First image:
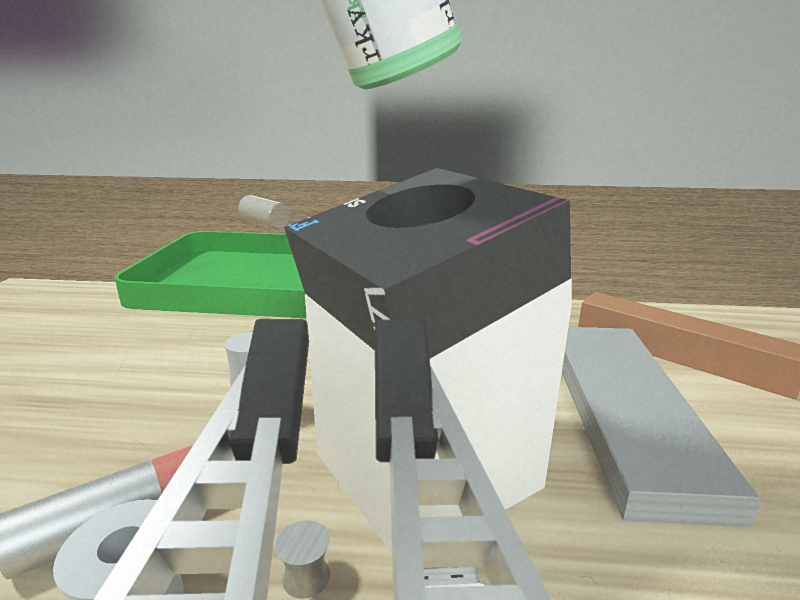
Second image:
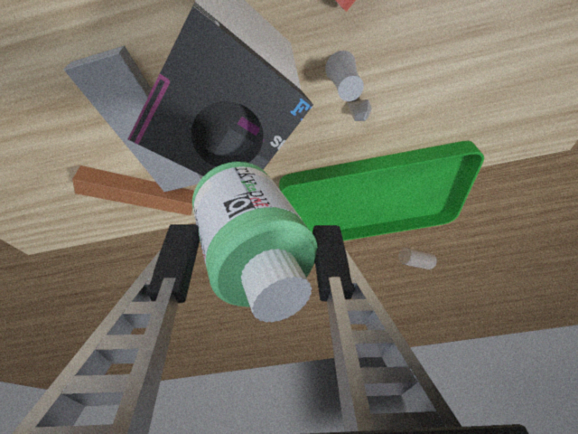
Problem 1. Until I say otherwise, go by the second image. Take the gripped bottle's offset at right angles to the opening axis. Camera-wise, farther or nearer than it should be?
Farther
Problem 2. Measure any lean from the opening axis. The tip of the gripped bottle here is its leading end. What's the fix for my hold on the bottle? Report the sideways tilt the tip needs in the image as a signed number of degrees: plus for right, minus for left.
10°
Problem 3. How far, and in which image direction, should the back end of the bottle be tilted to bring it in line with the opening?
10° to the left
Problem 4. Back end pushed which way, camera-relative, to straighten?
Away from the camera.
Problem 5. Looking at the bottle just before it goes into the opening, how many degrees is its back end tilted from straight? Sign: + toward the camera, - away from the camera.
+5°
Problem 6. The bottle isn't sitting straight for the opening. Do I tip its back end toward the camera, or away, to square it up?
Away
